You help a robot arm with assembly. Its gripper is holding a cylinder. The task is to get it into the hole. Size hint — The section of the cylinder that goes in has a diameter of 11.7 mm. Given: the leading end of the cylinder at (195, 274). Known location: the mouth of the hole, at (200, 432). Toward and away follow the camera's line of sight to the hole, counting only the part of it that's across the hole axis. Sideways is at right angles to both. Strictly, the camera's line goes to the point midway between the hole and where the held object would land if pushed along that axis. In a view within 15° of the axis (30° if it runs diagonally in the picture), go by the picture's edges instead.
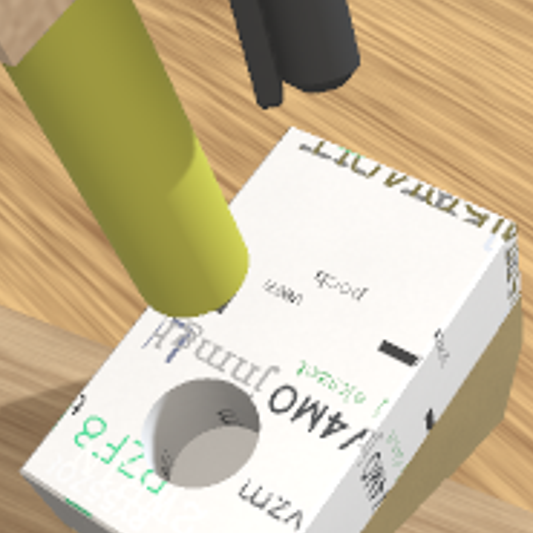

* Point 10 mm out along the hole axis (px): (178, 392)

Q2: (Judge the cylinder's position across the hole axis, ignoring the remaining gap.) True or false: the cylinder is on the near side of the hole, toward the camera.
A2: False

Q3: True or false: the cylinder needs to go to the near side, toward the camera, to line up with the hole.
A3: True

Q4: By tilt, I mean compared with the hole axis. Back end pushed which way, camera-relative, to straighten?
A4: Toward the camera.

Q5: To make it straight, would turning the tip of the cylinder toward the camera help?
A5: No
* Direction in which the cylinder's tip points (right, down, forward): [0.32, 0.47, 0.82]

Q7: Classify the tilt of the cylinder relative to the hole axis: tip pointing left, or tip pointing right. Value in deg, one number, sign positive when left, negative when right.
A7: -1.9

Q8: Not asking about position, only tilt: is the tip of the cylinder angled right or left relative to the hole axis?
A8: Right
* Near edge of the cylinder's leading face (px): (213, 308)
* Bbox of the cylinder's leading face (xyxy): [150, 235, 241, 314]
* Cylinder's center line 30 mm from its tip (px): (91, 76)
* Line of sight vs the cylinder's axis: 38.5 degrees
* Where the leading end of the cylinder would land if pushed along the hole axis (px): (251, 397)
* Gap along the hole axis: 26.9 mm
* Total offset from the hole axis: 7.3 mm
